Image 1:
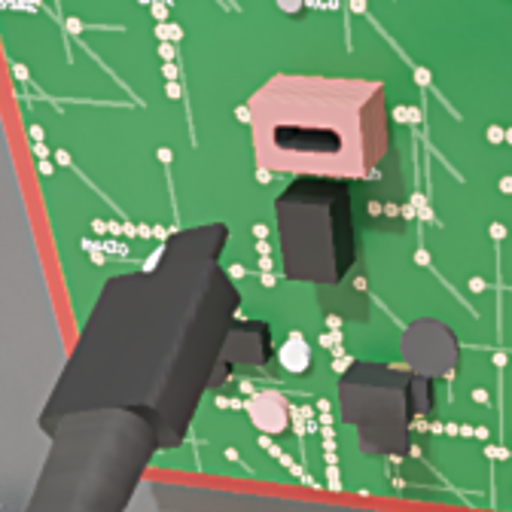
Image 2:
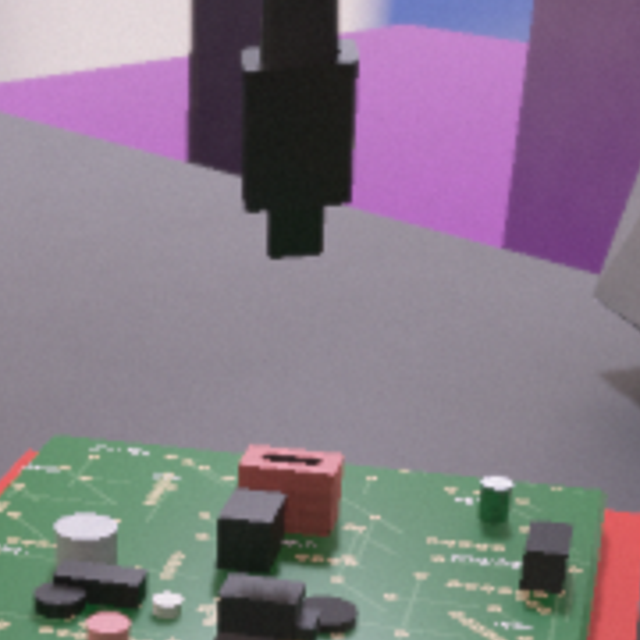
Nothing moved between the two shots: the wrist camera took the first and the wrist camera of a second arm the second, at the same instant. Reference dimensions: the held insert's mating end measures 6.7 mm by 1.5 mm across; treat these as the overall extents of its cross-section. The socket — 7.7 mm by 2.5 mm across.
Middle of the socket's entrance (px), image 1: (307, 139)
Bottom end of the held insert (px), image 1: (199, 233)
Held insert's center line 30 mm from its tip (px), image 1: (87, 480)
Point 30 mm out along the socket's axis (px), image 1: (195, 254)
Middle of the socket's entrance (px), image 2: (291, 459)
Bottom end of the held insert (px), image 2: (295, 254)
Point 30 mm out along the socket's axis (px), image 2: (307, 221)
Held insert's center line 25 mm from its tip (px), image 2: (299, 52)
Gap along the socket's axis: 26.0 mm
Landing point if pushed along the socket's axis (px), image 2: (282, 457)
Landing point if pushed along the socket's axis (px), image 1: (295, 136)
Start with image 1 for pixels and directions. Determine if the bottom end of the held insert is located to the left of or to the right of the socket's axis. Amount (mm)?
Left, 1.3 mm
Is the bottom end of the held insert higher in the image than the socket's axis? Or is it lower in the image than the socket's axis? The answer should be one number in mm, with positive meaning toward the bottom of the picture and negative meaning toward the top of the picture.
-0.2
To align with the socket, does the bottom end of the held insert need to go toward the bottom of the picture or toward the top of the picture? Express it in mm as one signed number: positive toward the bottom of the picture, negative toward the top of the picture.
0.2
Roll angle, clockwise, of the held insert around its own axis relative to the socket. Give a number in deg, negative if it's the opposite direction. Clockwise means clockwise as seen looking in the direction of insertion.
-17.1
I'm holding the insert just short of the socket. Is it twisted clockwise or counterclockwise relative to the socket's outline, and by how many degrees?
Counterclockwise, 17.1 degrees.
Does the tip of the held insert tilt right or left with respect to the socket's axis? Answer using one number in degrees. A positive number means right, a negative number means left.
-1.0
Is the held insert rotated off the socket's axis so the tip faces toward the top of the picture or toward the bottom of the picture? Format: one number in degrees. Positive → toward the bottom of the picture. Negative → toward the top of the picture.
-17.6
